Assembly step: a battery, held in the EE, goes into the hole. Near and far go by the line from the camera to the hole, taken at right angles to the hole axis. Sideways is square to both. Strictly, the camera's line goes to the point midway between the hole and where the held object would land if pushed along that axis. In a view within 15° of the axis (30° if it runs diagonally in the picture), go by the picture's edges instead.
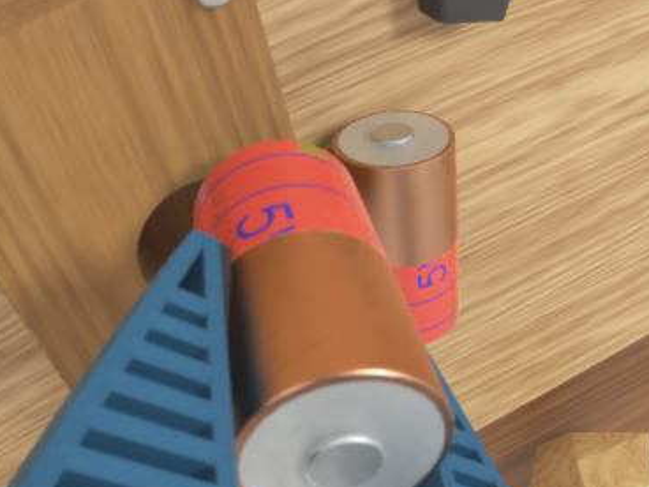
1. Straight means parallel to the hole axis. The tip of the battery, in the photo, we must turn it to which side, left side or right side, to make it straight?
left

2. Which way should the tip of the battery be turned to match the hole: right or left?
Left

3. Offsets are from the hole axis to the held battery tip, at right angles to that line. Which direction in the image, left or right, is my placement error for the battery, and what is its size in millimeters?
Right, 11.9 mm

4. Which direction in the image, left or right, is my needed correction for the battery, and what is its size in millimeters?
Left, 11.9 mm

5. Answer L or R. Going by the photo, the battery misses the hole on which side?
R

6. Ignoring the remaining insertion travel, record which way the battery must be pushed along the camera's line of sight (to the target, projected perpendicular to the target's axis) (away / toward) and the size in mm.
Away, 7.0 mm
